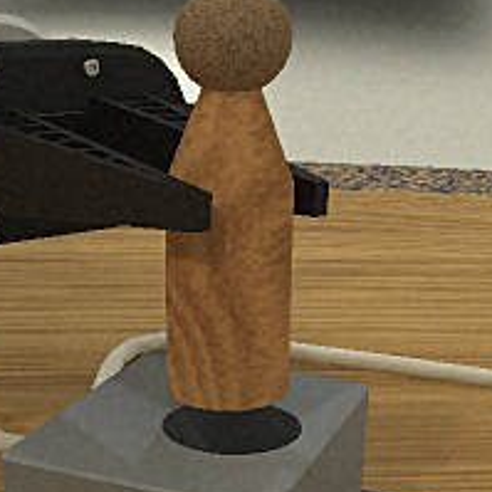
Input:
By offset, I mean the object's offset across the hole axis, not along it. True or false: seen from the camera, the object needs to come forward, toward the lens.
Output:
True

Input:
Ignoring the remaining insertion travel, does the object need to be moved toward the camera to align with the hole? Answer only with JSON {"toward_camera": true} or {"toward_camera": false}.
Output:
{"toward_camera": true}

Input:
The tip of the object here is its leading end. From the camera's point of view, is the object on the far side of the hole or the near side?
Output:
The far side

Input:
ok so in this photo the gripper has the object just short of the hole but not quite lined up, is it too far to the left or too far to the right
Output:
too far to the left

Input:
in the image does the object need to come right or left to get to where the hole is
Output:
right

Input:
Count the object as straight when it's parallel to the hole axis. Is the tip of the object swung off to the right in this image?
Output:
Yes.
